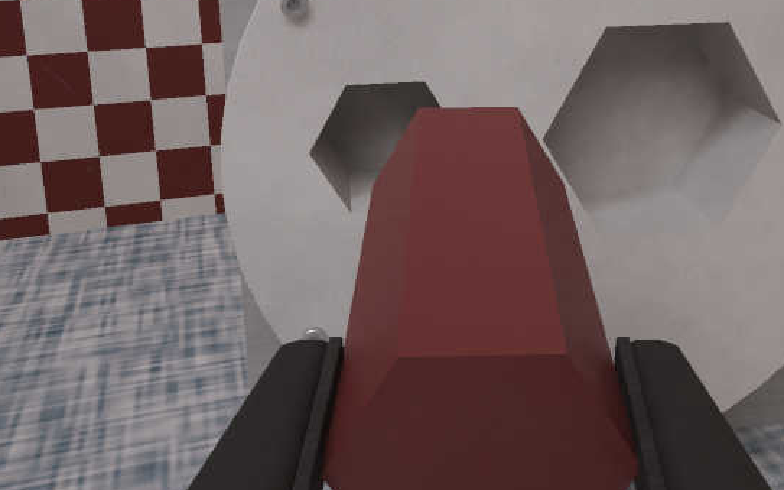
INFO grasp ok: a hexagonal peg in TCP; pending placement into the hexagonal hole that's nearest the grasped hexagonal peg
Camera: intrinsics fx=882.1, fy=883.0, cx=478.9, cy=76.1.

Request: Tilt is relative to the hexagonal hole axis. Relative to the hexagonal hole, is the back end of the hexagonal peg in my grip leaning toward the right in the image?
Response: No
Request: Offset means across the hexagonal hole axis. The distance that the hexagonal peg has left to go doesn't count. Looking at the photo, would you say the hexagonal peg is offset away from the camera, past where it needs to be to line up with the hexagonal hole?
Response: No
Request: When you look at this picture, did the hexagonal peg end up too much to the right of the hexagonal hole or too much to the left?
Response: right
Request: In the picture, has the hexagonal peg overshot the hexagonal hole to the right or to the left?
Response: It has overshot to the right.
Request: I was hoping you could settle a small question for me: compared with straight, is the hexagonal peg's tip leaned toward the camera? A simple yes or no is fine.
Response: Yes
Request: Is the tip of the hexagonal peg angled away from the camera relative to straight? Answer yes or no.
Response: no
